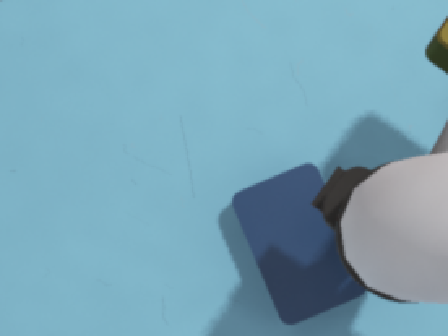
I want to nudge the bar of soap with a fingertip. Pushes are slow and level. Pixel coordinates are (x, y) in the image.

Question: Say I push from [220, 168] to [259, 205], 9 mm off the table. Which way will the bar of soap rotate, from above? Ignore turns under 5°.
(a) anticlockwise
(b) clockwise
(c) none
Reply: c
